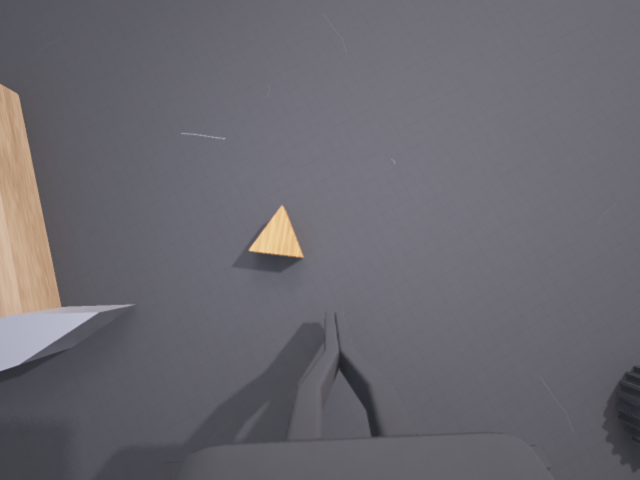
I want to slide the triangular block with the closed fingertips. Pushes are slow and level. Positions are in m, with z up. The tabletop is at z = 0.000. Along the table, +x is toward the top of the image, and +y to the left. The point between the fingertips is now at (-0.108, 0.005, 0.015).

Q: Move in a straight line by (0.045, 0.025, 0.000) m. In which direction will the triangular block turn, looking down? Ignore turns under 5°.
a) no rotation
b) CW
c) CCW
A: c

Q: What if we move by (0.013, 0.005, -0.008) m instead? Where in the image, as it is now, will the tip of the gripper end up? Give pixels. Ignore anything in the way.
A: (326, 299)

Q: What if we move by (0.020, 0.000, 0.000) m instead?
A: (334, 288)
